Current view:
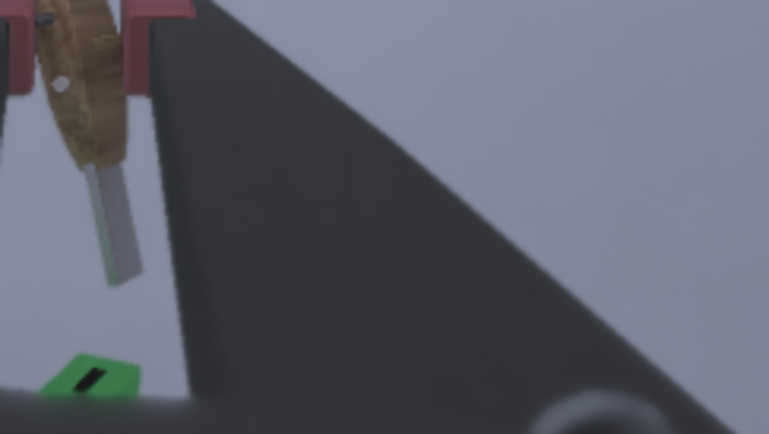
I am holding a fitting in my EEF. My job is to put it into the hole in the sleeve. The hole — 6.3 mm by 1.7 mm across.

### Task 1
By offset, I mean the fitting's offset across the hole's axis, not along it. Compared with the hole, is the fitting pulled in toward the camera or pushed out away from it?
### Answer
Pushed out
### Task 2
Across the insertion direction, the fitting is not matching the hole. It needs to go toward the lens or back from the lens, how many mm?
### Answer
Toward the lens, 1.4 mm.
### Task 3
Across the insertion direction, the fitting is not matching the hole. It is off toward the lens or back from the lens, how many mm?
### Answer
Back from the lens, 1.4 mm.
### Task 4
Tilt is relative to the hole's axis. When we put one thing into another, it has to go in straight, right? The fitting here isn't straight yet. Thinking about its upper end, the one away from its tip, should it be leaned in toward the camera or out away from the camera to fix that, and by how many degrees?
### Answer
In toward the camera, 12.6 degrees.
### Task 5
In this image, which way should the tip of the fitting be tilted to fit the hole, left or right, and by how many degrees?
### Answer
Left, 12.6 degrees
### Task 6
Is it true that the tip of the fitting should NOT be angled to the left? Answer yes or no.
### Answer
no
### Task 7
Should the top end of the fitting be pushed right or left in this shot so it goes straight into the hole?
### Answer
Right.
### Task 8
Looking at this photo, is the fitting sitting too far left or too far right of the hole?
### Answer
It's sitting too far right.
